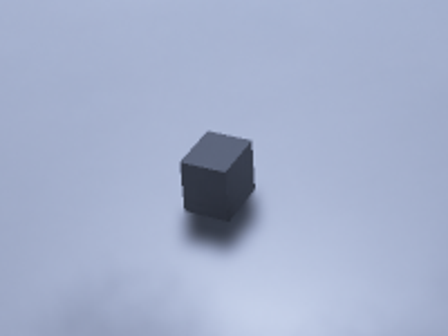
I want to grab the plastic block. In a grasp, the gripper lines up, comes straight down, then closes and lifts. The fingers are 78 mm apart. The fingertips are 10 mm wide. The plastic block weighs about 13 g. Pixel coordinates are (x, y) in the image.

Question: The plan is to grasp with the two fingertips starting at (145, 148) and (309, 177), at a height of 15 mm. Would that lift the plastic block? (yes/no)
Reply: yes
